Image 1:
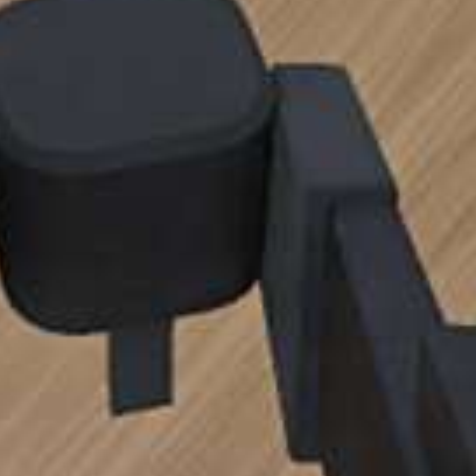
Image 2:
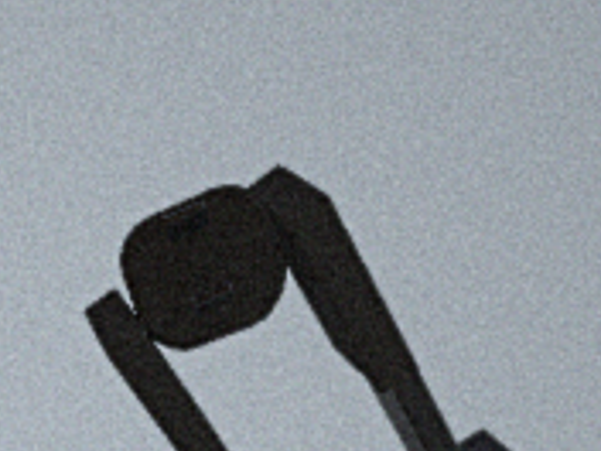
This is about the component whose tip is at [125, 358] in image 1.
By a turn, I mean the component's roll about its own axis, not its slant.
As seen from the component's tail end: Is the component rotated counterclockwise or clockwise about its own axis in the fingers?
counterclockwise

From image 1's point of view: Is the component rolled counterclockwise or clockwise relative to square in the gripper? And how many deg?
counterclockwise, 14.6°

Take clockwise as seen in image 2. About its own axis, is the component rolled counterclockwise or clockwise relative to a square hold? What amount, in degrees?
clockwise, 14.6°

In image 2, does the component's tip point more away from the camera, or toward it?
toward
